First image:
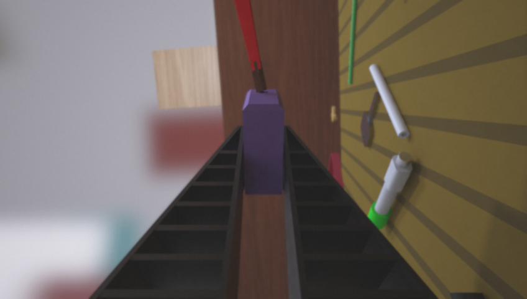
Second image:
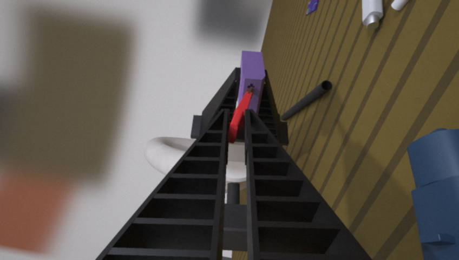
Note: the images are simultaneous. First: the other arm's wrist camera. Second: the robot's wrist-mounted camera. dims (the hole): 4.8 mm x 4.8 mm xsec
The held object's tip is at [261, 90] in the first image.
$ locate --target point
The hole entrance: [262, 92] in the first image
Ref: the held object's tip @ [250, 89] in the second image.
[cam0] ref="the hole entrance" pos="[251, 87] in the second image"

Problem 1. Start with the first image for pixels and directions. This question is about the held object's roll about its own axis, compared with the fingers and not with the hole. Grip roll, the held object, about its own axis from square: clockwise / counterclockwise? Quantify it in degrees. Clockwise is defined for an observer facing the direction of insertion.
Can't tell exactly from this view: somewhere between 24° clockwise and 15° counterclockwise. I'd look again from closer, or from another side.
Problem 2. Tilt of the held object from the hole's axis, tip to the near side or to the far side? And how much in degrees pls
Near side, 10°
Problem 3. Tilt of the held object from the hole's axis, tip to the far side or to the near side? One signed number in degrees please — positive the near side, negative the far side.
10
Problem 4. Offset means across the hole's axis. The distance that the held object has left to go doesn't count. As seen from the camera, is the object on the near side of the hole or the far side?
near
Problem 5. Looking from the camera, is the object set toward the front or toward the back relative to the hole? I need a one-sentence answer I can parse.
It is set toward the front.
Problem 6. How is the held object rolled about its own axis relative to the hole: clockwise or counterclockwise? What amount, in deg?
Hard to tell from this view: probably between 27° clockwise and 12° counterclockwise. A closer look or another angle would help.
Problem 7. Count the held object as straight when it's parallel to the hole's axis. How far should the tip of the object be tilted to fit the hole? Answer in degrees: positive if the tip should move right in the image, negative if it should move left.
-12°
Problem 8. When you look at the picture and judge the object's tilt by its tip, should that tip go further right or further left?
The tip should go further left.
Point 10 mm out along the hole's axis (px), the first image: [262, 65]
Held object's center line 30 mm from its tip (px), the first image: [244, 9]
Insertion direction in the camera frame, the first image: [0.00, 0.92, 0.39]
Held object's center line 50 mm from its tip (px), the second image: [232, 132]
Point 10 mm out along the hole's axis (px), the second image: [252, 96]
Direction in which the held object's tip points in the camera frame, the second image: [0.23, -0.51, 0.83]
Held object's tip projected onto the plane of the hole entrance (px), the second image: [250, 89]
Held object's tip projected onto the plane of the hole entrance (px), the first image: [261, 92]
